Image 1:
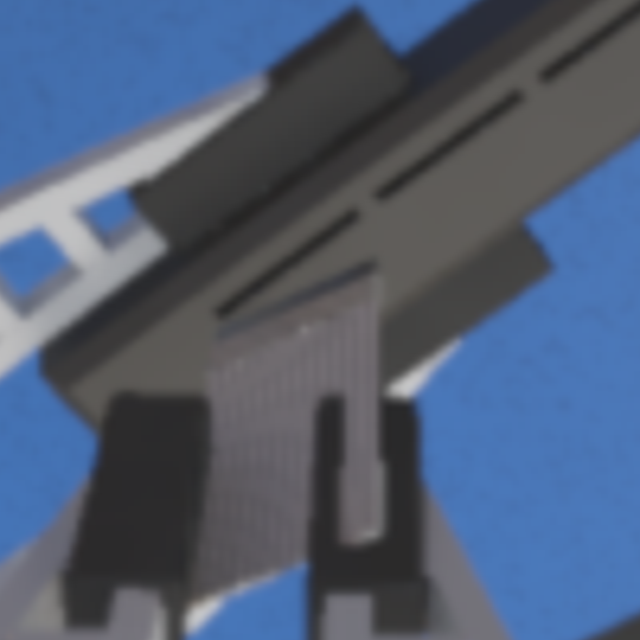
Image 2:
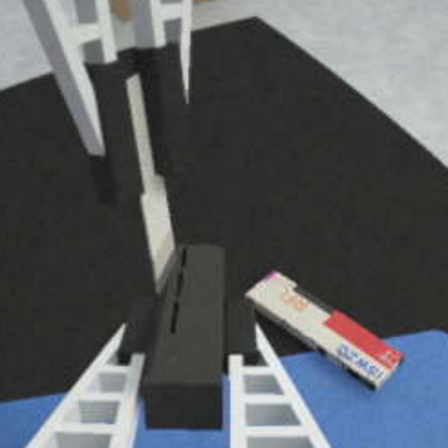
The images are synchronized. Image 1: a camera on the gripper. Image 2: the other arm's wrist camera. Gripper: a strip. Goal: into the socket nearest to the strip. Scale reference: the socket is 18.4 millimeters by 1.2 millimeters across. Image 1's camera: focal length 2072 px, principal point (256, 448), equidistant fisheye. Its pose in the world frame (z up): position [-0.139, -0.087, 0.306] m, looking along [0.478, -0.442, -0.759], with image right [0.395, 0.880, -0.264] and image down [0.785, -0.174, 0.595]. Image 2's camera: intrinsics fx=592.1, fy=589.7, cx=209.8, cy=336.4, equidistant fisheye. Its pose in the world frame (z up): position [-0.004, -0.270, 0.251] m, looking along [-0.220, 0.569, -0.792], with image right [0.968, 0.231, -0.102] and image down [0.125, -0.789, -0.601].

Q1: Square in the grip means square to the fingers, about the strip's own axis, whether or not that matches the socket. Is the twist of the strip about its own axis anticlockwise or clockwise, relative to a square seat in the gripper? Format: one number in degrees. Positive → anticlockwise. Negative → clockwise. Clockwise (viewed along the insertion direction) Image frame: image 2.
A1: 27

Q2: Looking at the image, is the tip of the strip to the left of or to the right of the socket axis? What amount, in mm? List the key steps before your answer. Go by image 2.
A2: Tip at (167, 275), socket at (174, 315)
Gap along the axis ≈ 11.6 mm
Pushed straight in, it lands at (168, 314)
Its miss has a component of 5.6 px to the left
Scale that way ≈ 3.7 px/mm
Offset = 5.6 / 3.7 = 1.5 mm
=> left, 1.5 mm

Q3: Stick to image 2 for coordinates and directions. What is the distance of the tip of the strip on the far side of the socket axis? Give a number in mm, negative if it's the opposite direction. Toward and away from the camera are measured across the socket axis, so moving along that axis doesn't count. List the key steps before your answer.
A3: Image 2: tip at (167, 275), socket at (174, 315)
Image 1: tip at (296, 296), socket at (286, 264)
Let g be the gap along the axis, d the offset away from image 2's camera, and s the offset to the right in image 2
s ≈ -1.5 mm
In image 2 it looks 10.6 mm out along the axis: 0.88 g + 0.47 d = 10.6
In image 1 it looks 0.0 mm across the axis (right is positive): 0.9 d + 0.44 s = 0.0
Solving: g = 11.7 mm, d = 0.7 mm
=> 0.7

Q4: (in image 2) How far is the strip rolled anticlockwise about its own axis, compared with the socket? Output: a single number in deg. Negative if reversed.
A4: -10

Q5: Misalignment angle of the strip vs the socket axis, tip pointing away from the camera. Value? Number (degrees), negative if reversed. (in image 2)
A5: 7

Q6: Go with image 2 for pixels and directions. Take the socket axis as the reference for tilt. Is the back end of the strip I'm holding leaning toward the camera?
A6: Yes.

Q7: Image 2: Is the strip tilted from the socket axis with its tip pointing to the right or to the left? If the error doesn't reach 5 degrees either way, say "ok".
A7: right

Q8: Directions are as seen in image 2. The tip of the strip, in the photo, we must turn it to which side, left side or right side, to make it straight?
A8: left
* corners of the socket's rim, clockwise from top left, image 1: (214, 311), (353, 209), (360, 217), (221, 319)
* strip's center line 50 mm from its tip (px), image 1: (274, 554)
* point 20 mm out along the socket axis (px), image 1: (312, 346)
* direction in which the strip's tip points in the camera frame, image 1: [0.05, -0.47, 0.88]
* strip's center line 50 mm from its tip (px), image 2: (136, 89)
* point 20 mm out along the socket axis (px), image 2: (172, 246)
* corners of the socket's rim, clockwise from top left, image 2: (174, 300), (178, 300), (174, 332), (169, 332)
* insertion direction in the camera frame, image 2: [0.00, 0.87, 0.50]
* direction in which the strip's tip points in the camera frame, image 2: [0.11, 0.79, 0.60]
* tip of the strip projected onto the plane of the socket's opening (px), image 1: (282, 250)

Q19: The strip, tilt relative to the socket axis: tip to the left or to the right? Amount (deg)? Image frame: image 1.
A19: right, 9 degrees

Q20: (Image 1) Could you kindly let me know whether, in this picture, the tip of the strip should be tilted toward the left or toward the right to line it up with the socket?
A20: The tip should be tilted toward the left.

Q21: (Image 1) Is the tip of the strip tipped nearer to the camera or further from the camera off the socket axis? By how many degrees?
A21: further, 3 degrees

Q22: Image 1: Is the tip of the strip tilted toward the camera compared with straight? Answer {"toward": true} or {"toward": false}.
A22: {"toward": false}
